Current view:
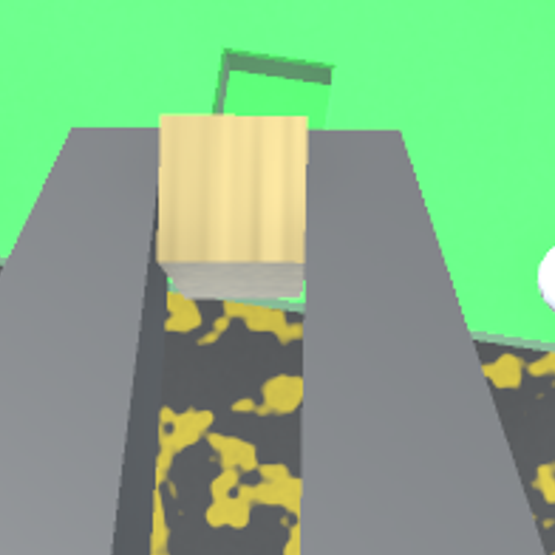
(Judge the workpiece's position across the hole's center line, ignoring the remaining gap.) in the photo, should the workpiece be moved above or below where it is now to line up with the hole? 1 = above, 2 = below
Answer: 1
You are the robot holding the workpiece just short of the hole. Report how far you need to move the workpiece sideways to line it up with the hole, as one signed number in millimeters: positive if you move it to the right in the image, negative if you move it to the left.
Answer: +1.9 mm
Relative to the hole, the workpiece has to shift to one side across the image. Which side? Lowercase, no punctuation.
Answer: right
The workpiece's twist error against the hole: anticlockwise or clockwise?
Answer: The twist error is anticlockwise.
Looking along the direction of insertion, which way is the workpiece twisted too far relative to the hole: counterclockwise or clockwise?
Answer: counterclockwise
